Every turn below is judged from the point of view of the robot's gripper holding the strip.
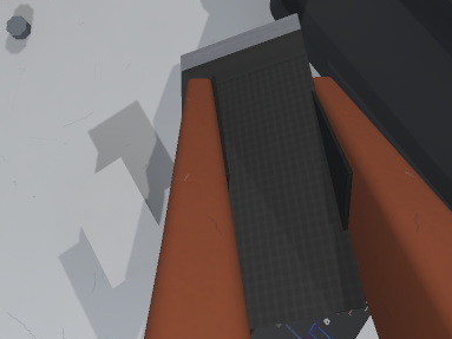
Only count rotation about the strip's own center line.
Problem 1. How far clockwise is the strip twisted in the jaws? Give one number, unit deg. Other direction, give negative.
-29
